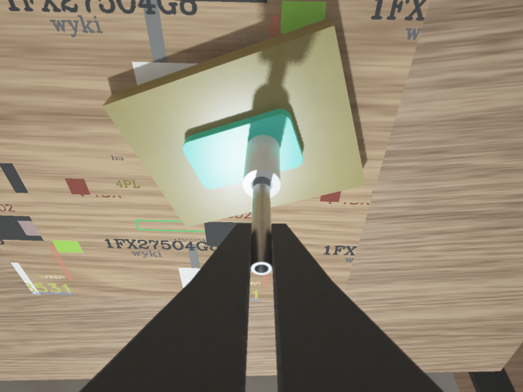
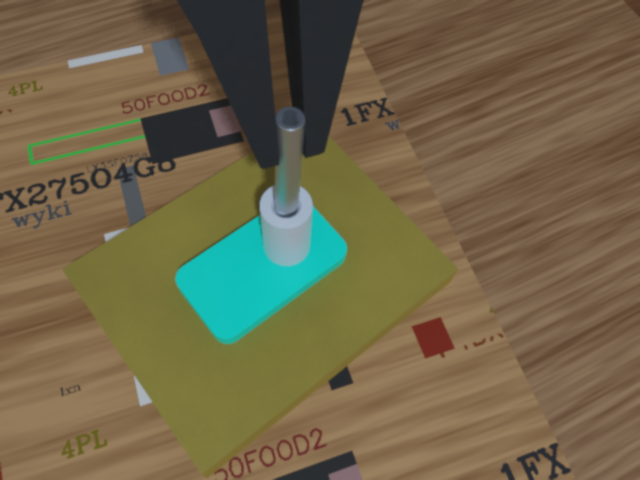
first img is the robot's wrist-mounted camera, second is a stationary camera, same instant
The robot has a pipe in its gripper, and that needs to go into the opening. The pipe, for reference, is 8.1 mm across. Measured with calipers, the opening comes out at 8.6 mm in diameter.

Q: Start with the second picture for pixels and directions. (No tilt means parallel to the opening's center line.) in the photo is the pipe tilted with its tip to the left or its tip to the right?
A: left

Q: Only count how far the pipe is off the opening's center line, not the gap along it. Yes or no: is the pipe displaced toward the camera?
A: Yes
